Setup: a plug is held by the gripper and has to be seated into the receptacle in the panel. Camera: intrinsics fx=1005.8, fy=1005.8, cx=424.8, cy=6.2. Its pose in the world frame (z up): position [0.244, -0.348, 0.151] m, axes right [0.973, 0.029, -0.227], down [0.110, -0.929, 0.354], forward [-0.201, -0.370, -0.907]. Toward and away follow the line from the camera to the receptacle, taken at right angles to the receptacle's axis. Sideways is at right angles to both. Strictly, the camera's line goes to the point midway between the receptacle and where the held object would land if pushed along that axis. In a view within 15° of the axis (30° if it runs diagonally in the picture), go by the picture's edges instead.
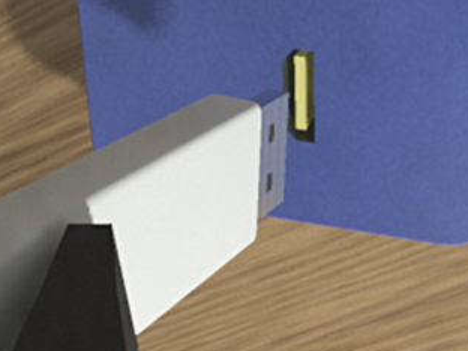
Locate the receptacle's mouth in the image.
x=298, y=95

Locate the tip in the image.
x=270, y=143

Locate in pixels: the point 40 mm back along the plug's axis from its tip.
x=51, y=284

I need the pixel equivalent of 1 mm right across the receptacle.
7.2

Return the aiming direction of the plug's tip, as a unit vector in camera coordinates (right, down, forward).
[0.33, -0.18, 0.93]

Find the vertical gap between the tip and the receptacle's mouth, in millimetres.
16 mm

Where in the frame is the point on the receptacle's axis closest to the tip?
x=253, y=152

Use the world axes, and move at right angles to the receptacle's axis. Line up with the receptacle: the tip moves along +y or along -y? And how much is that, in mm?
-y, 2 mm

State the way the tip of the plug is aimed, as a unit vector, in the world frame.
[0.11, -0.17, -0.98]

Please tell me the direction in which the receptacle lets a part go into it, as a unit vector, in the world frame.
[0.00, 0.00, -1.00]

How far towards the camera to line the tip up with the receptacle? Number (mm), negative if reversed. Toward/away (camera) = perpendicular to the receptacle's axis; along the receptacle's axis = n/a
-3

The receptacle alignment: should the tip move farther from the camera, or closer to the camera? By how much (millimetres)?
farther, 3 mm

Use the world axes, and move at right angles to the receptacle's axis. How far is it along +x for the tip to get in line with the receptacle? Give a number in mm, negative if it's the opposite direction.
-2

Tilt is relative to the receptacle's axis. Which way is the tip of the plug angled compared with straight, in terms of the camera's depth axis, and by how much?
Away from the camera, 4°

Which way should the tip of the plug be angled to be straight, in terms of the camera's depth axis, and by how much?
Toward the camera, 4°

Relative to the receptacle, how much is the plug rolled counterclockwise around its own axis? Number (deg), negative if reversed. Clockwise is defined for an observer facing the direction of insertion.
0

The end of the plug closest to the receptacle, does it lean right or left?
It leans right.

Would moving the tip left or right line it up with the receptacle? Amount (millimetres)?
left, 1 mm

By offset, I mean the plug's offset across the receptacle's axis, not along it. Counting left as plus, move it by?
1 mm
